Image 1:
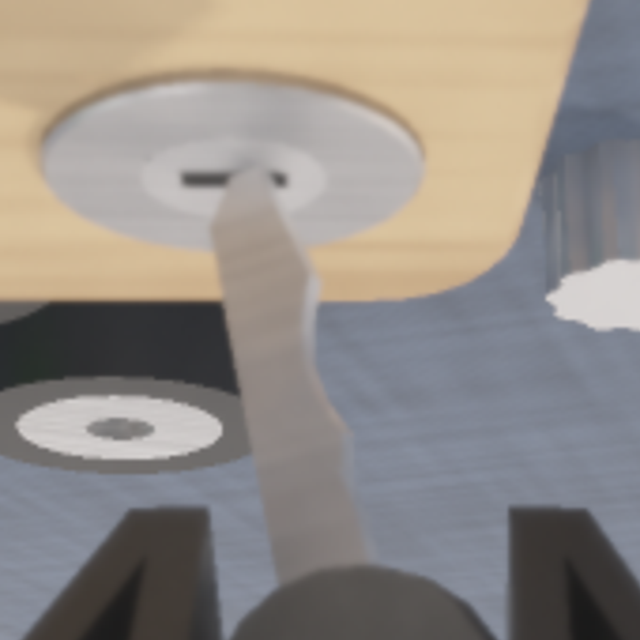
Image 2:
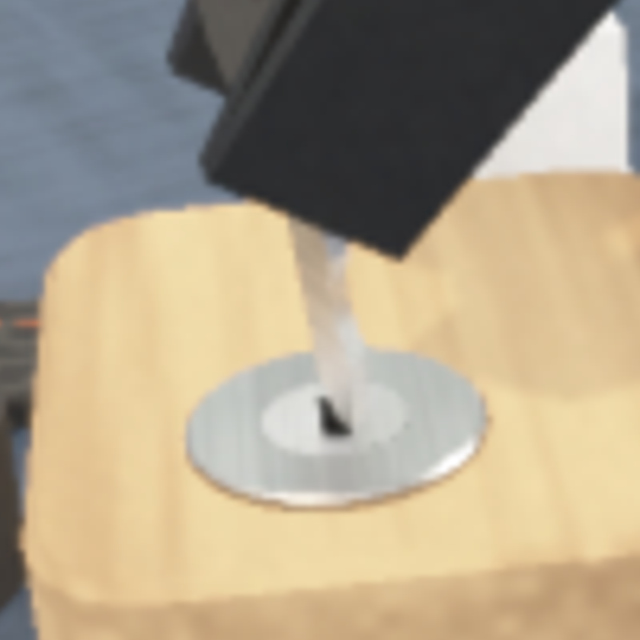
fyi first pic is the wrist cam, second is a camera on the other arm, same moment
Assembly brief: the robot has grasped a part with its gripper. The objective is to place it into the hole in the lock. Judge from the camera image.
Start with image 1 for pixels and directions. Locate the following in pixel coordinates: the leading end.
(250, 174)
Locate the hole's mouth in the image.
(234, 179)
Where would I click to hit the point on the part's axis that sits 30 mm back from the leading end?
(336, 608)
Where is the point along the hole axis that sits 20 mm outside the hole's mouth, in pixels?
(233, 459)
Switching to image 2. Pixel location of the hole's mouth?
(334, 417)
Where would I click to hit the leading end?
(353, 417)
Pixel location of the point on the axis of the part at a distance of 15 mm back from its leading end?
(326, 279)
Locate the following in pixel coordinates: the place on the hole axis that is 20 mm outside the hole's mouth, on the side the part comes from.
(314, 206)
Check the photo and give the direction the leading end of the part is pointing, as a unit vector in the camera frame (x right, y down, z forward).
[0.17, 0.79, 0.59]
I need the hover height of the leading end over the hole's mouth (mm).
0.4 mm
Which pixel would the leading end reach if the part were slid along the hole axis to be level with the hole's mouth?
(354, 421)
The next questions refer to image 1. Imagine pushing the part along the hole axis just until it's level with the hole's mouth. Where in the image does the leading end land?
(250, 169)
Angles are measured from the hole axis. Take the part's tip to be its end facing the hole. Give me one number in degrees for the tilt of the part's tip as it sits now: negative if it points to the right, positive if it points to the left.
+11°
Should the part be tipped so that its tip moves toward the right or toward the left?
Its tip should move toward the right.
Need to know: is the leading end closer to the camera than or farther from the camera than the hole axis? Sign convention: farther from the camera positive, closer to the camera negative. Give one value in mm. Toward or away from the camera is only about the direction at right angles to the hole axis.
-1.6
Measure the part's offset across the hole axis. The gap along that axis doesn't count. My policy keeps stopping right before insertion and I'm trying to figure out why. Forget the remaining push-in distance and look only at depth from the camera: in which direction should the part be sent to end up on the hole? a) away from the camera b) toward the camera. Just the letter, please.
a
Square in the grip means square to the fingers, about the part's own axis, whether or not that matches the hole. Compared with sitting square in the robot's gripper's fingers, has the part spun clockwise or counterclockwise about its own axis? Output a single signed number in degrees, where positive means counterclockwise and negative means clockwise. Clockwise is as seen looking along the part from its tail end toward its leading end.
21
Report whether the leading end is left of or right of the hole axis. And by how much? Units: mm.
right, 1.1 mm
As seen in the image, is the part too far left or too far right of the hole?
Too far right
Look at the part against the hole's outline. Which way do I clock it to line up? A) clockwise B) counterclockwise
A
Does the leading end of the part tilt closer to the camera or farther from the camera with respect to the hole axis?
closer
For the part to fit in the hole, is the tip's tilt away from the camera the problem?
No
